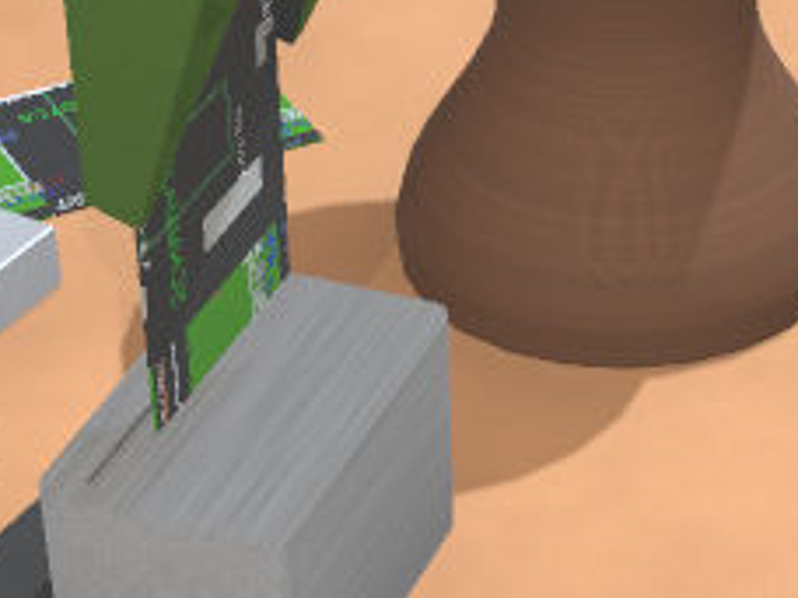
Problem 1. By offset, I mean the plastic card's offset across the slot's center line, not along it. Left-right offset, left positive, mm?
-13.2 mm
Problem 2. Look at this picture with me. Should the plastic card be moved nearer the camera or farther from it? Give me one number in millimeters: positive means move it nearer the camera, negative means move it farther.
-7.4 mm
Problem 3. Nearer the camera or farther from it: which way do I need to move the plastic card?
Farther from it.
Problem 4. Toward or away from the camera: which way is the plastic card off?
Toward the camera
